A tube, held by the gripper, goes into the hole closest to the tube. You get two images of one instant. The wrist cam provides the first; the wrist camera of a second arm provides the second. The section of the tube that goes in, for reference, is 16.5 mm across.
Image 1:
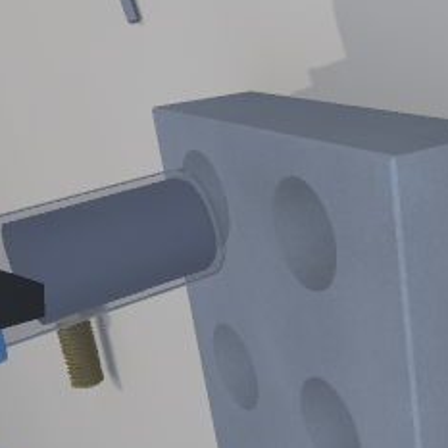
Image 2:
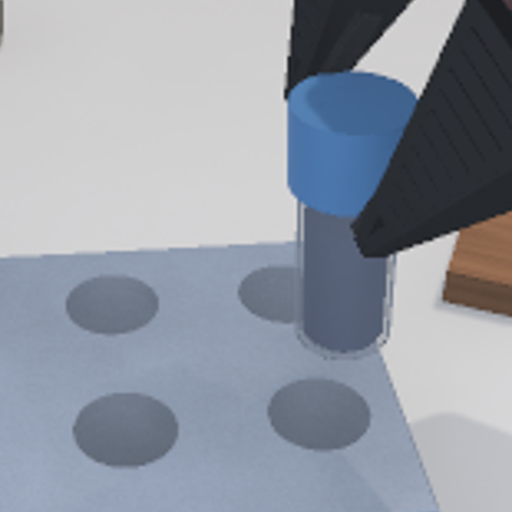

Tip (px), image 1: (200, 220)
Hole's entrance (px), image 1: (303, 234)
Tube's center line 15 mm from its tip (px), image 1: (100, 251)
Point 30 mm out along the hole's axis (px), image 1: (110, 289)
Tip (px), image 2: (342, 332)
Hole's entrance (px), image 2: (319, 413)
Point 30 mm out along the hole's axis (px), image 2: (334, 279)
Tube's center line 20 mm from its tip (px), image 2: (346, 238)
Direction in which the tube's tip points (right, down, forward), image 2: [-0.04, 0.84, 0.54]
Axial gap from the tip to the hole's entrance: 1.33 cm
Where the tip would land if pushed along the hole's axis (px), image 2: (335, 387)
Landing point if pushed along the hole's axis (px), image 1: (279, 201)
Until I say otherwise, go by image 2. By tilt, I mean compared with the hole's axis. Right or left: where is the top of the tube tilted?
left
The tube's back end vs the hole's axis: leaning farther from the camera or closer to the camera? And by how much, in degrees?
0°
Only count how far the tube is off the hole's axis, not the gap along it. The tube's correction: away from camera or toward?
Toward the camera.
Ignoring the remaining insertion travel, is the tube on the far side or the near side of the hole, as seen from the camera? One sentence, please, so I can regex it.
It is on the far side.
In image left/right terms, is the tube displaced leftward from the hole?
No
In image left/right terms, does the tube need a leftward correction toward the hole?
Yes
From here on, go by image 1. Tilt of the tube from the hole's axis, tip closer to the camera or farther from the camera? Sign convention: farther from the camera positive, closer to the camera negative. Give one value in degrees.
-1
